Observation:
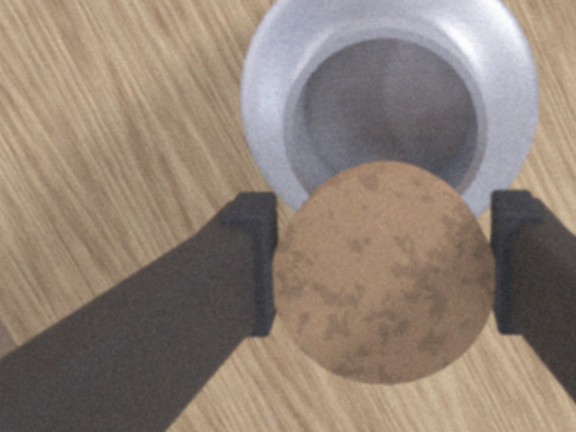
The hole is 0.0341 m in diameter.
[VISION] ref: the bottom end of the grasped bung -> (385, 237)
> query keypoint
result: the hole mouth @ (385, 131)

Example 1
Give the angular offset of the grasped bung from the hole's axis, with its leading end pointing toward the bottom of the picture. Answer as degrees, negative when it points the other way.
0

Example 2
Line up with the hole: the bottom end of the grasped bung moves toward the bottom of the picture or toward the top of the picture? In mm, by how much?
Up, 18 mm

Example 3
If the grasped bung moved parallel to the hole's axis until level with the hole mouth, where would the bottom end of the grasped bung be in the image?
(386, 227)

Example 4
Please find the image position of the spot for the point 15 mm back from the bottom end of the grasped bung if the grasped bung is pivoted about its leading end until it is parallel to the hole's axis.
(383, 266)

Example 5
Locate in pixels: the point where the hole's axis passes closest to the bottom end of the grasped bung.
(384, 138)

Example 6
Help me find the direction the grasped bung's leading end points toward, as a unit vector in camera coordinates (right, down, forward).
[0.00, -0.23, 0.97]

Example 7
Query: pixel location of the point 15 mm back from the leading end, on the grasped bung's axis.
(384, 266)

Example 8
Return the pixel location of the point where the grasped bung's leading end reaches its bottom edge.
(386, 311)

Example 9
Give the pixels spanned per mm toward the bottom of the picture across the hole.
5.3

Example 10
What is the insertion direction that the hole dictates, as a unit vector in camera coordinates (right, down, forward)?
[0.02, -0.23, 0.97]

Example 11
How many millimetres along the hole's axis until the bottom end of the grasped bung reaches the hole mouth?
Can't tell exactly from nearly end-on: roughly 0 to 18 mm. A look from the side would help.
